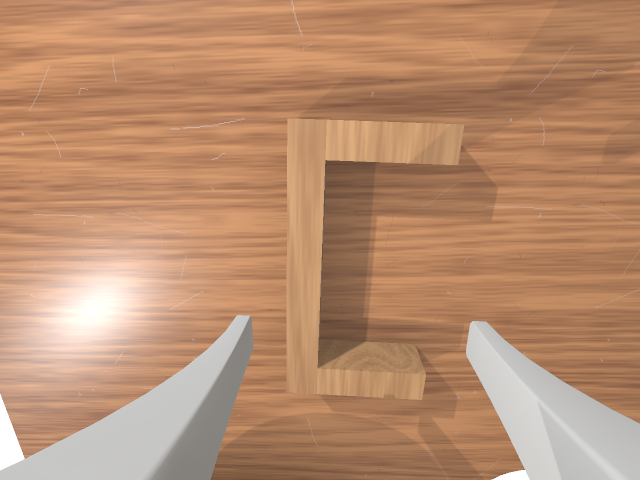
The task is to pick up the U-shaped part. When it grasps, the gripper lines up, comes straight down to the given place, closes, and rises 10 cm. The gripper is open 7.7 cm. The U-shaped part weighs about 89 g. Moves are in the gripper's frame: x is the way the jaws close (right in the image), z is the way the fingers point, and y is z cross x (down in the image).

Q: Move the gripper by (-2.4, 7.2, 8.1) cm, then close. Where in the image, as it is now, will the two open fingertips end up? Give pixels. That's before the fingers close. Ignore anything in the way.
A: (250, 357) and (369, 360)

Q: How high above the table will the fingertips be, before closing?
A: 0.7 cm

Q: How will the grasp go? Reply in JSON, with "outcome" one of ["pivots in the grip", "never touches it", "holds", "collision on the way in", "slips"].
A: {"outcome": "collision on the way in"}

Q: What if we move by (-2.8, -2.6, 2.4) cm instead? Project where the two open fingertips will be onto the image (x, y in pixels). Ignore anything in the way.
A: (194, 242) and (384, 245)

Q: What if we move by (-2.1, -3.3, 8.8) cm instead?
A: (248, 194) and (382, 196)
